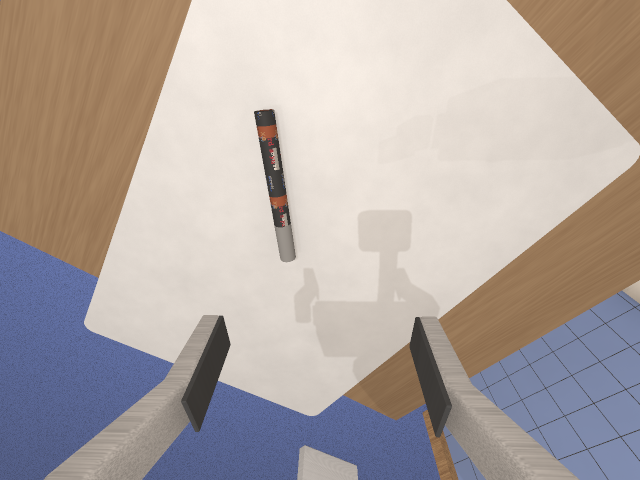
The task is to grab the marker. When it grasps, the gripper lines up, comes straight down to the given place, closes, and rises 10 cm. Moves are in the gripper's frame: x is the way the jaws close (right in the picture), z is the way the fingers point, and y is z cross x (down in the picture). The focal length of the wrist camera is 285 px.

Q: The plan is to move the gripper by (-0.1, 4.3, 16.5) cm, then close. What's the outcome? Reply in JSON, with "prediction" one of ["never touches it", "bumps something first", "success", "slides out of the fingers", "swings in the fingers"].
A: {"prediction": "bumps something first"}

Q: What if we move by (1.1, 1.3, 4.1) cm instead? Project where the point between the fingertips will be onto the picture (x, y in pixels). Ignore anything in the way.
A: (341, 289)

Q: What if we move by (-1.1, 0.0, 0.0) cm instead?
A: (291, 330)
